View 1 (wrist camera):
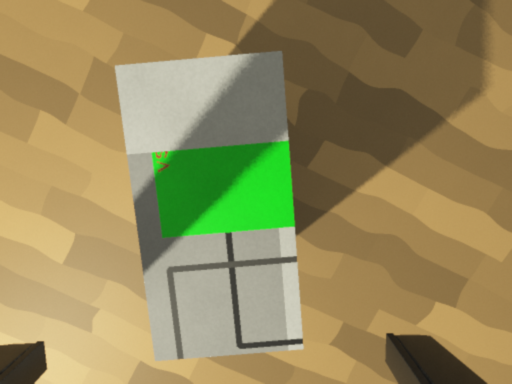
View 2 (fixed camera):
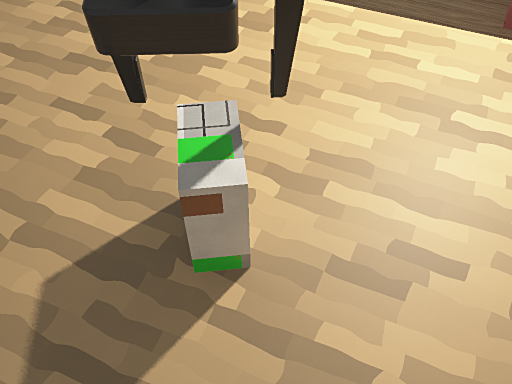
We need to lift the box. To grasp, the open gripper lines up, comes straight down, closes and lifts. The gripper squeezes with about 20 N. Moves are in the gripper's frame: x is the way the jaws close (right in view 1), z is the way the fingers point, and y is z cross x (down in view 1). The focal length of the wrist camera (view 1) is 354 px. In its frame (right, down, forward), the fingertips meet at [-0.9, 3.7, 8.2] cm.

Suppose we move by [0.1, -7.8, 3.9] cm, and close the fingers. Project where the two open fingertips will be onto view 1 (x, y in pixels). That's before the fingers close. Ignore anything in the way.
[97, 45] and [351, 39]

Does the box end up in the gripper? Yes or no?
No

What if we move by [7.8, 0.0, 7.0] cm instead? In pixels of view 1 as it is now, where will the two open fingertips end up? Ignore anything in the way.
[324, 252] and [507, 248]

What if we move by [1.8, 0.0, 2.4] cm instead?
[153, 305] and [415, 299]

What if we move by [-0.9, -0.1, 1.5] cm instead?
[47, 318] and [333, 312]

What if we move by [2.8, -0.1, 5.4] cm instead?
[202, 265] and [406, 260]

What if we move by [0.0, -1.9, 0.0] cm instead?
[38, 277] and [387, 269]

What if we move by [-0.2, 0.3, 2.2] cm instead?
[84, 320] and [351, 314]

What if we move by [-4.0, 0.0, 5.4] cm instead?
[24, 272] and [229, 268]
